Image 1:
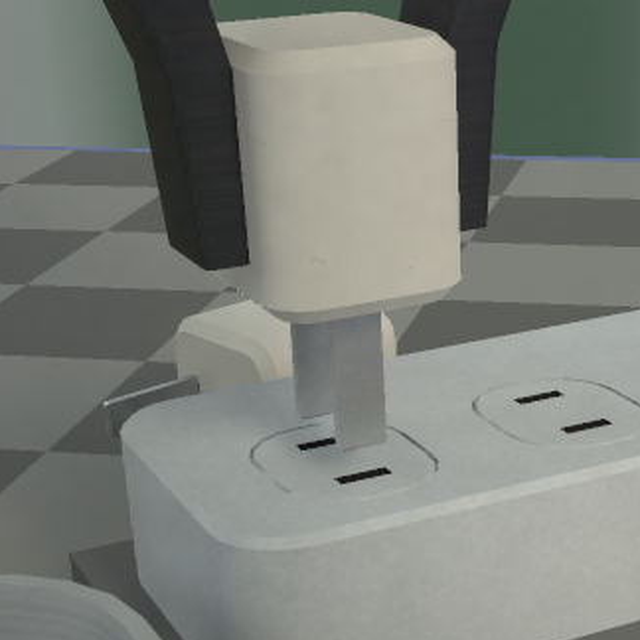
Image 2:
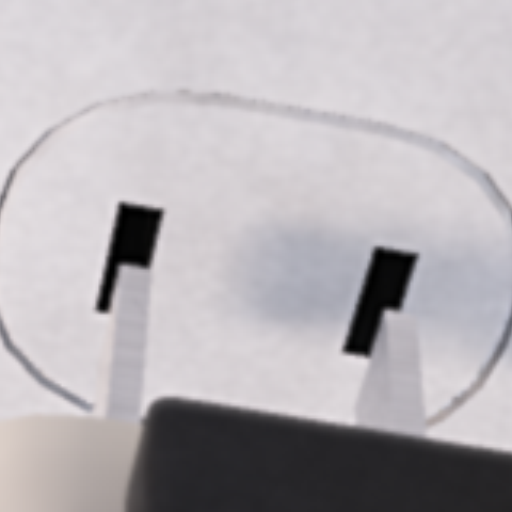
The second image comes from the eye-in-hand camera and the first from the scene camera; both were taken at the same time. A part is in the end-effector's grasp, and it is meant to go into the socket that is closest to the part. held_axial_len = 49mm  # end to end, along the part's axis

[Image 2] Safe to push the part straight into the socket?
Yes. It's lined up and straight, so guide it straight in.
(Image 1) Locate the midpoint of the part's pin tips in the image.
(341, 430)
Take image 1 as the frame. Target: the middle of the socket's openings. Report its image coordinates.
(342, 458)
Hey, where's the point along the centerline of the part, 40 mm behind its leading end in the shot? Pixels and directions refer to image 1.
(321, 109)
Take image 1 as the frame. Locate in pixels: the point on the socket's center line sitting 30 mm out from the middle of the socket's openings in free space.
(328, 228)
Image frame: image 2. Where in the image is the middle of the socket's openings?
(255, 283)
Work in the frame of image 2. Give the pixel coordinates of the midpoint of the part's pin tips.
(255, 335)
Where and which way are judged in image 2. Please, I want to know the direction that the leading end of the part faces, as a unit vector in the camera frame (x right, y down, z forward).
[0.01, -0.55, 0.84]
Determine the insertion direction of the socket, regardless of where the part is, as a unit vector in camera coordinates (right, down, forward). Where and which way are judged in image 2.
[0.01, -0.55, 0.84]
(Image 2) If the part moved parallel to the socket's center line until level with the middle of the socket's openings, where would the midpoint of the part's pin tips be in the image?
(256, 283)
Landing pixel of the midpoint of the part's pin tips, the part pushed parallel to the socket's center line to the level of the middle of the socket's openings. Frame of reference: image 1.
(342, 458)
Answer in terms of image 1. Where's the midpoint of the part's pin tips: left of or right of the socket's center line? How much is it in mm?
0 mm
